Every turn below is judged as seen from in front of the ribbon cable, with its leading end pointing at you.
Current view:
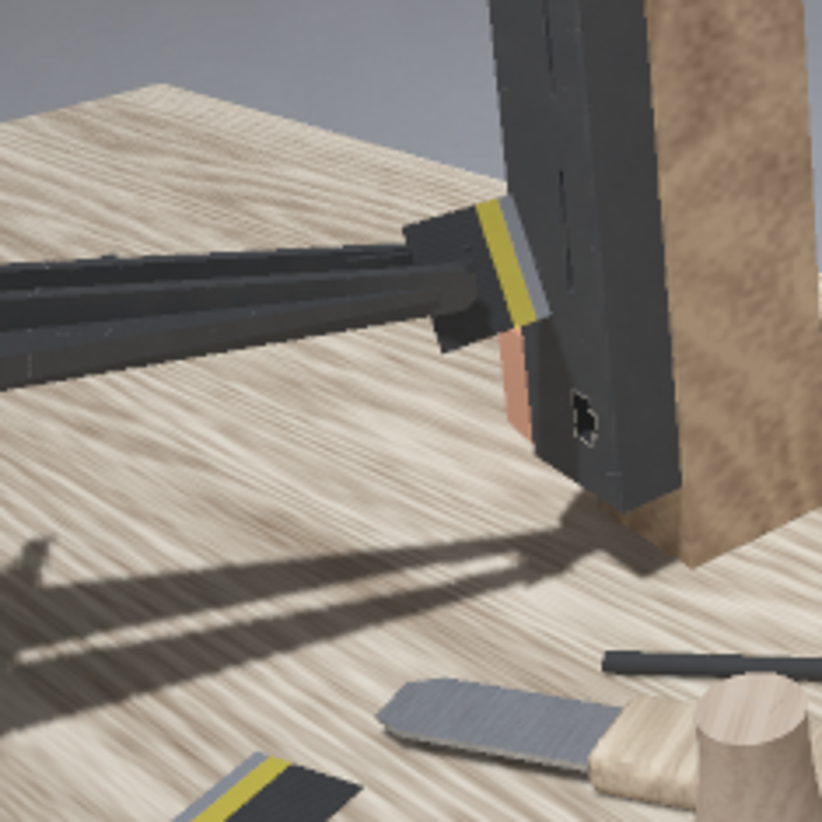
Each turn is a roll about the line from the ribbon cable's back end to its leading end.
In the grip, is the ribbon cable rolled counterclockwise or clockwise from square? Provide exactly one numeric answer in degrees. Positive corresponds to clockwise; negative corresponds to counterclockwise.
25
